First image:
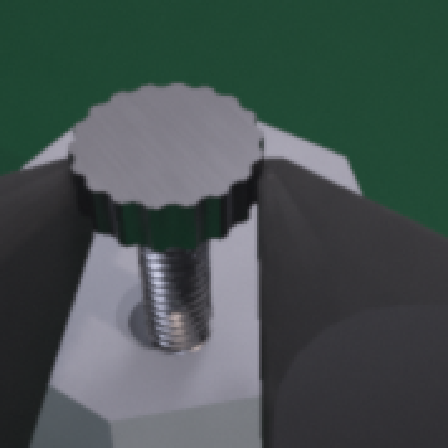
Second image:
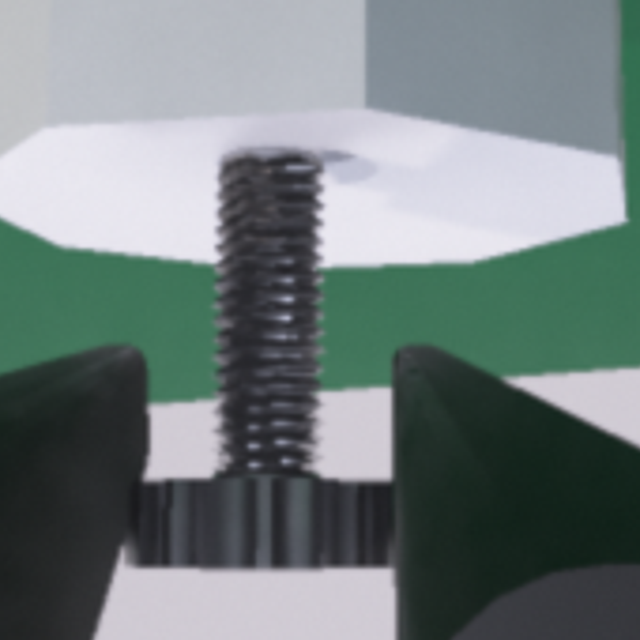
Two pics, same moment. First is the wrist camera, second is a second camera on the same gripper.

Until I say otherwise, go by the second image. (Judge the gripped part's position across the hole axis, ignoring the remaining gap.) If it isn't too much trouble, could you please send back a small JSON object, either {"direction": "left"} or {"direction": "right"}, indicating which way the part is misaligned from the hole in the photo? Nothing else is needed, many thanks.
{"direction": "left"}
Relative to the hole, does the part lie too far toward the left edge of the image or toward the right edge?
It lies too far toward the left edge.
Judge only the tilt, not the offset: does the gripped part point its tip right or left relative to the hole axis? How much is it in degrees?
0 degrees
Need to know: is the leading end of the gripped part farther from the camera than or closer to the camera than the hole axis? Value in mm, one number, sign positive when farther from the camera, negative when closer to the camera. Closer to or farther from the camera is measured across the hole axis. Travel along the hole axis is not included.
-3.3
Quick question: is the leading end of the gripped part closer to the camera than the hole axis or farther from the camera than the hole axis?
closer
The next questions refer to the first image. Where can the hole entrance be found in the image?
[162, 312]
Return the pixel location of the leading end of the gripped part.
[179, 330]
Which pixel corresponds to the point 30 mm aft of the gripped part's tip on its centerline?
[169, 175]
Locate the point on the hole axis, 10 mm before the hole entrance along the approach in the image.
[159, 265]
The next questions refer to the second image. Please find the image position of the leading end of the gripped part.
[271, 160]
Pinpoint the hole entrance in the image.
[303, 168]
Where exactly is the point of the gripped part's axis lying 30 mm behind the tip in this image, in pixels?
[266, 498]
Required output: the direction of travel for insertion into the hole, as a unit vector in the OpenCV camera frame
[0.00, -0.99, 0.16]
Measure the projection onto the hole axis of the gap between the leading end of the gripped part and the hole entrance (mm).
0.1 mm
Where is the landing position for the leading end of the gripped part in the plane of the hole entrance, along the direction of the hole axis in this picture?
[271, 158]
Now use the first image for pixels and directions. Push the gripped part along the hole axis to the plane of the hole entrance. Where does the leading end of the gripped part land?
[179, 330]
